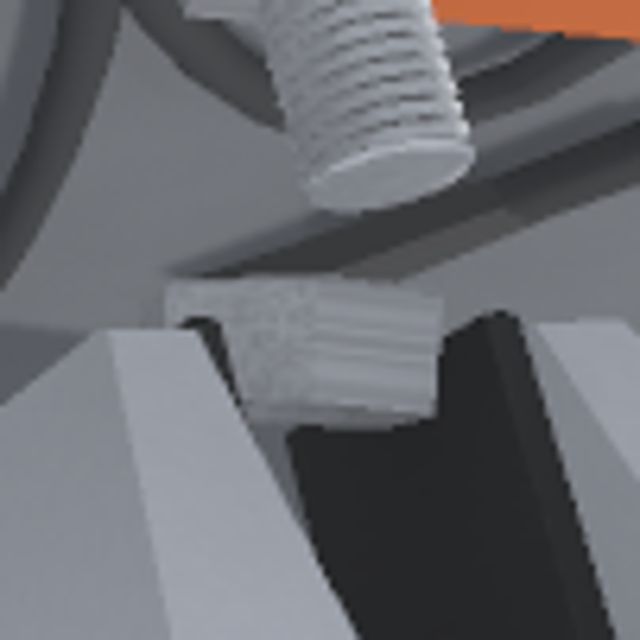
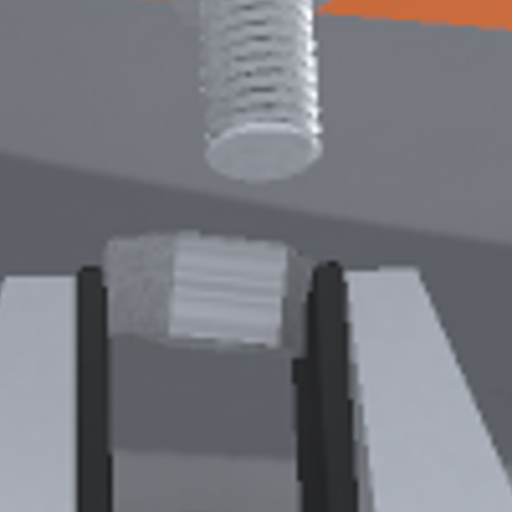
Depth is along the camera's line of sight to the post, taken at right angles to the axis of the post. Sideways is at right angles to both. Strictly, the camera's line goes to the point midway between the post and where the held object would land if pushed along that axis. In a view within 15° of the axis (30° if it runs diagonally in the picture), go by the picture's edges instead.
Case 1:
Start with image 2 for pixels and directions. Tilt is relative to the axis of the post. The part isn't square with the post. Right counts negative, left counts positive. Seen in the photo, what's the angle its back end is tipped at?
7.5°

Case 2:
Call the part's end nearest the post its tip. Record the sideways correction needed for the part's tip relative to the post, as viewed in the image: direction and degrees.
Left, 7.5°

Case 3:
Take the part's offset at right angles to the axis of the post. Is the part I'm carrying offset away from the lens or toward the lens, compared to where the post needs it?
It's offset away from the lens.

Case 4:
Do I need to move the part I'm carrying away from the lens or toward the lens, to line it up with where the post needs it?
I need to move it toward the lens.

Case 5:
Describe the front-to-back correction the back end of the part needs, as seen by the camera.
Leaning toward the camera

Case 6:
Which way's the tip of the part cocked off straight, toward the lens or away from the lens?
Toward

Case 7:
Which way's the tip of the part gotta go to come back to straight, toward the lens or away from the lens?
Away

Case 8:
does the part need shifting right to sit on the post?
yes

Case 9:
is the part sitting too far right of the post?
no

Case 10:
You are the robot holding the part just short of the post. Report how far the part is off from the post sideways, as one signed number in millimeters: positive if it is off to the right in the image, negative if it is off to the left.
-2.8 mm
